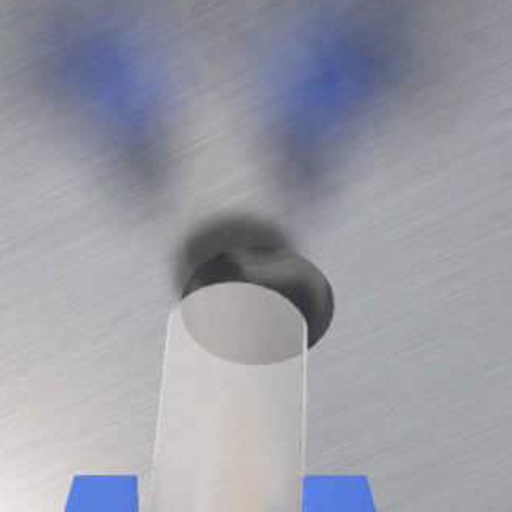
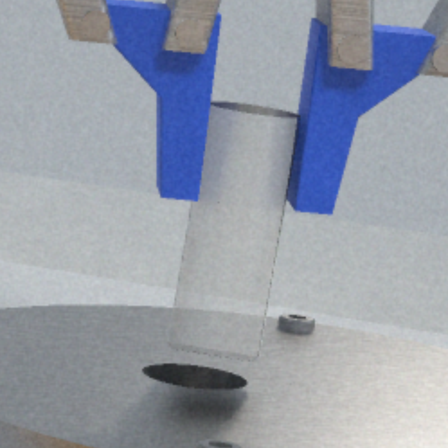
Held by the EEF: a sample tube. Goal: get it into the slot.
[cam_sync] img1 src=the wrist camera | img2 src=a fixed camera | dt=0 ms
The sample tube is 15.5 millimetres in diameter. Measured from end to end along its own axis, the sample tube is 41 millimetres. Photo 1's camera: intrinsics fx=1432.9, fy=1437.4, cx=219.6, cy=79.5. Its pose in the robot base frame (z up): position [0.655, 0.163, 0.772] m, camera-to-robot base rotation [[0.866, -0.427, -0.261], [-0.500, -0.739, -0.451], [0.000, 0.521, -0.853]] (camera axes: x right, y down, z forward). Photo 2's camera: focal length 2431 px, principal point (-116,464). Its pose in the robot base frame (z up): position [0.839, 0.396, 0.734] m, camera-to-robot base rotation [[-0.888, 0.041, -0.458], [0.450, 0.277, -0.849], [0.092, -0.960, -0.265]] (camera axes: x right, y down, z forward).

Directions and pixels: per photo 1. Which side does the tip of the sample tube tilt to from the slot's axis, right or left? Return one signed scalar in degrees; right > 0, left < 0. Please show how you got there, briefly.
Tip at (237,322)
20 mm back along its center line: (228,480)
If it were straight, that would be at (240,455)
The difference has a component of 12.9 px left
At about 9.89 px/mm, that's 12.9 / 9.89 = 1.3 mm
Its tail end leans asin(1.3 / 20) = 4° that way, so its tip points right
So: 4

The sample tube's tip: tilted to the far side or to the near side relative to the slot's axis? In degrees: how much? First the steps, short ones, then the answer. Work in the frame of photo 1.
If it were straight, the sample tube would be seen about 41° from end-on
It's seen about 52° from end-on
Its tail end leans 52 - 41 = 11° to the far side, so its tip points to the near side
So: 11° to the near side

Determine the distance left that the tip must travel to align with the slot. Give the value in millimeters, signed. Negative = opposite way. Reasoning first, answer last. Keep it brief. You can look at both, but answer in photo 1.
Tip at (237,322), slot at (257,307)
Gap along the axis ≈ 4.3 mm
Pushed straight in, it lands at (237,297)
Its miss has a component of 19.6 px left
Scale that way ≈ 8.7 px/mm
Offset = 19.6 / 8.7 = 2.3 mm
So: -2.3

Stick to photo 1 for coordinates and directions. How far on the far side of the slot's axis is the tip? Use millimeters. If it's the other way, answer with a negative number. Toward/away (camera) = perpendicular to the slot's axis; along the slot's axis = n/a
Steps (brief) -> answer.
Photo 1: tip at (237,322), slot at (257,307)
Photo 2: tip at (212,355), slot at (194,376)
Let g be the gap along the axis, d the offset away from photo 1's camera, and s the offset to the right in photo 1
s ≈ -2.3 mm
In photo 1 it looks 1.6 mm out along the axis: 0.65 g + 0.76 d + 0.01 s = 1.6
In photo 2 it looks 3.9 mm out along the axis: 0.98 g + 0.21 d - 0.03 s = 3.9
Solving: g = 4.2 mm, d = -1.5 mm
So: -1.5
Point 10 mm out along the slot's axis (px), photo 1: (259,367)
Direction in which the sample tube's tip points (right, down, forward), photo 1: [0.06, -0.68, 0.73]
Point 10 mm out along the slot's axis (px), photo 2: (202,318)
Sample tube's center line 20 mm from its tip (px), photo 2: (232,236)
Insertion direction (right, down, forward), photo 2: [-0.09, 0.96, 0.26]
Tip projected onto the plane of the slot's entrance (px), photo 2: (209,379)

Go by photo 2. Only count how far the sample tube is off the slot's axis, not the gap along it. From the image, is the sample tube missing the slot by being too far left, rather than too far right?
No
